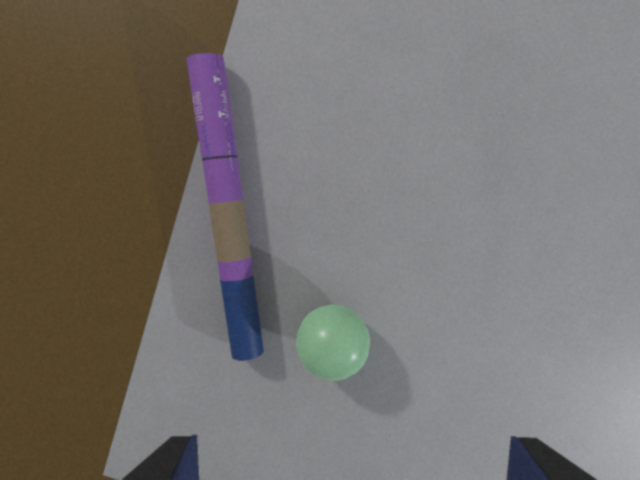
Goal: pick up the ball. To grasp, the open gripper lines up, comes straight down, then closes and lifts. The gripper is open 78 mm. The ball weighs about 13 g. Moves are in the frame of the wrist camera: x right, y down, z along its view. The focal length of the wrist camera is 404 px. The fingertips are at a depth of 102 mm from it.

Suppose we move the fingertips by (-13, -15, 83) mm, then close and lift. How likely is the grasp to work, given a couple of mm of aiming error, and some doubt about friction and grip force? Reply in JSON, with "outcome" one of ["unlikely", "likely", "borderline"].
{"outcome": "borderline"}

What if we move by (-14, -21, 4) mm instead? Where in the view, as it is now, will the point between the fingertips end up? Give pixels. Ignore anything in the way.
(299, 373)

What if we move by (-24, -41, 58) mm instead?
(282, 277)

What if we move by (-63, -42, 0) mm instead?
(105, 294)

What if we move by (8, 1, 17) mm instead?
(374, 433)

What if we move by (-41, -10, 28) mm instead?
(220, 383)
